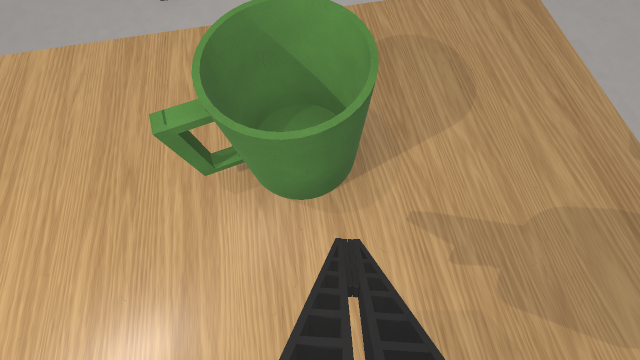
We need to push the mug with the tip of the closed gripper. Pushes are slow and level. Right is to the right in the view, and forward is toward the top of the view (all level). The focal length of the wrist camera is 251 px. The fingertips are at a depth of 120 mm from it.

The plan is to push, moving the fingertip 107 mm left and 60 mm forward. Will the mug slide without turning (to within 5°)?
No

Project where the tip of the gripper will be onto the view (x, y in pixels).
(153, 135)

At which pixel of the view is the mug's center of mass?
(288, 124)

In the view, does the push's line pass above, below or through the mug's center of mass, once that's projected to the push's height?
Below it
